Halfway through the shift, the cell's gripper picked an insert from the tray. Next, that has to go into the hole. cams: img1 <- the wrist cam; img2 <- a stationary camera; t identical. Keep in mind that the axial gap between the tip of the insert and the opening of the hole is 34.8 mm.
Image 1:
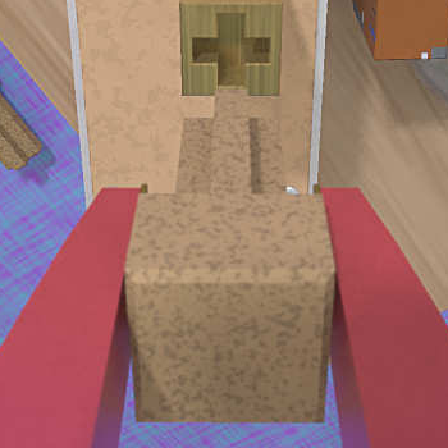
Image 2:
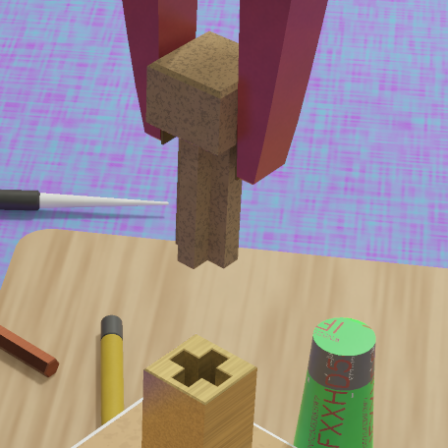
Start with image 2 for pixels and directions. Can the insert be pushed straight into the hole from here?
Yes. It's lined up and straight, so slide it straight in.
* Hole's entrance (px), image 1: (231, 51)
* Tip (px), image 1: (231, 129)
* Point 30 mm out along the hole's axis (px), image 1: (231, 117)
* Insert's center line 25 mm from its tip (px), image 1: (230, 213)
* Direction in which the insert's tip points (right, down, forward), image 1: [0.00, -0.46, 0.89]
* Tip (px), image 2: (206, 253)
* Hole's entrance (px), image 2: (200, 367)
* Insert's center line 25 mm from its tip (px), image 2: (210, 165)
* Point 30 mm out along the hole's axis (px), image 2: (204, 269)
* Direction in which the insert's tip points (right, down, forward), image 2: [0.03, 0.80, 0.59]
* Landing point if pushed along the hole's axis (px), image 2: (200, 367)
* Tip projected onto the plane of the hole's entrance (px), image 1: (231, 50)
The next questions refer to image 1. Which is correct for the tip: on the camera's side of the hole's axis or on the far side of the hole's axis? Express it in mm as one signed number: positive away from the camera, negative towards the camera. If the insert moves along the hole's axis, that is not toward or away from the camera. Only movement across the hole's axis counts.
-0.1
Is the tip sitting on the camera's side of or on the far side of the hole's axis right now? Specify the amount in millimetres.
0.1 mm to the camera's side
